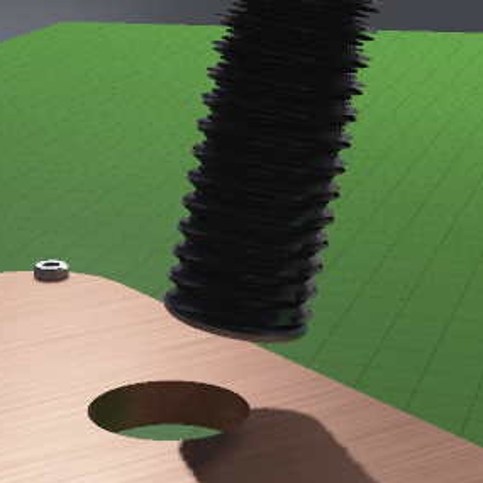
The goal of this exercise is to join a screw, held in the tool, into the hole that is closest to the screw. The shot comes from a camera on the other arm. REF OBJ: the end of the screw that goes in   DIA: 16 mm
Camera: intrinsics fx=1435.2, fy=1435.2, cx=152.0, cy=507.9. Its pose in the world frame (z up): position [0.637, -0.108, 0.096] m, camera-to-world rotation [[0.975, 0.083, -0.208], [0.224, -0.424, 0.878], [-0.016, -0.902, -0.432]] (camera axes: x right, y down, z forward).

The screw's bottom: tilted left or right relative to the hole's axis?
Left

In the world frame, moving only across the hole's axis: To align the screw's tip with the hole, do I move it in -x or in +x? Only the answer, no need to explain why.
-x

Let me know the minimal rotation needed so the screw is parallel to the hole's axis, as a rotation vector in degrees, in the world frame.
[4, -11, 0]

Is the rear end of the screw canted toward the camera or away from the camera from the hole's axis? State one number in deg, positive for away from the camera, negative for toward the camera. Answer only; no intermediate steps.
2
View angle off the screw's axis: 75 degrees
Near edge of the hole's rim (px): (166, 440)

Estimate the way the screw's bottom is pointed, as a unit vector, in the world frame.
[-0.18, -0.07, -0.98]
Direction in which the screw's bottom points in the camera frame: [-0.18, 0.90, 0.40]
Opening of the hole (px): (168, 409)
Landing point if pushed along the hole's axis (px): (233, 393)
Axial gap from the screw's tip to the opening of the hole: 8 mm
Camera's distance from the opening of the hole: 15.0 cm
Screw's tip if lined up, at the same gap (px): (167, 333)
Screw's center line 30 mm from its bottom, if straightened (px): (237, 19)
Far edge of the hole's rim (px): (170, 380)
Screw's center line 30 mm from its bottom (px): (297, 23)

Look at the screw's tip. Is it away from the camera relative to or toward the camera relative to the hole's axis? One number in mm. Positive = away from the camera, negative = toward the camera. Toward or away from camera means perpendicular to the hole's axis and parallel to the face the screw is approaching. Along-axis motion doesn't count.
4
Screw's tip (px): (234, 319)
